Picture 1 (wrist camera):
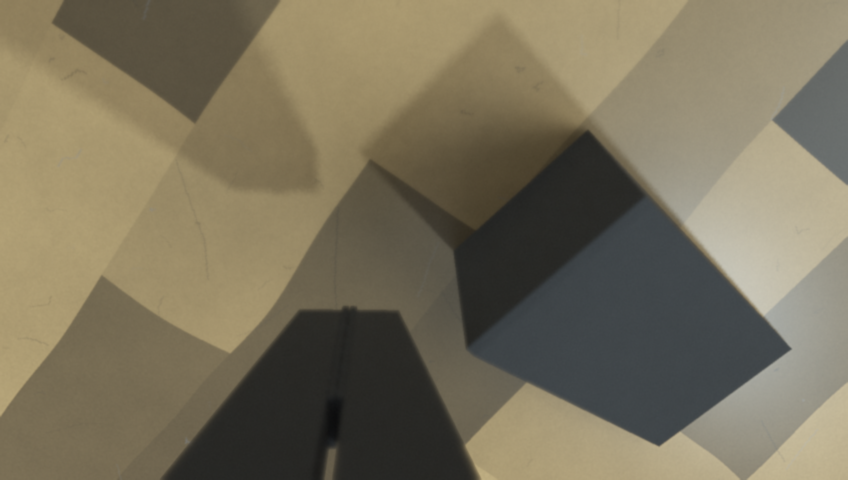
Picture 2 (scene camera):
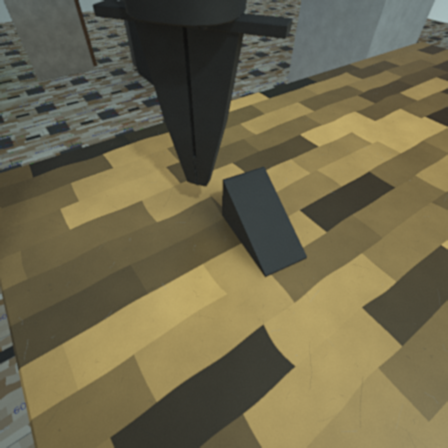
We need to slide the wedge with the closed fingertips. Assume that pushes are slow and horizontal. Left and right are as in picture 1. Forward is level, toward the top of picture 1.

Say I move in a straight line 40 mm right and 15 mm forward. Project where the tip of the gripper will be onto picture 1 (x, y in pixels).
[577, 249]

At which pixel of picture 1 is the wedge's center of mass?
[611, 298]

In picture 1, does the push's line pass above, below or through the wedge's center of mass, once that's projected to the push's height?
Above it

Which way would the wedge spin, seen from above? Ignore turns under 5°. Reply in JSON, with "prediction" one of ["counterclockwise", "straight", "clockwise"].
{"prediction": "clockwise"}

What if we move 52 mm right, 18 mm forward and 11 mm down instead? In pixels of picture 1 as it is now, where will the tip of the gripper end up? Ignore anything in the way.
[629, 212]

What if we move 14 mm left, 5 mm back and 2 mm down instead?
[275, 347]

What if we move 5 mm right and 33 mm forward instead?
[370, 150]
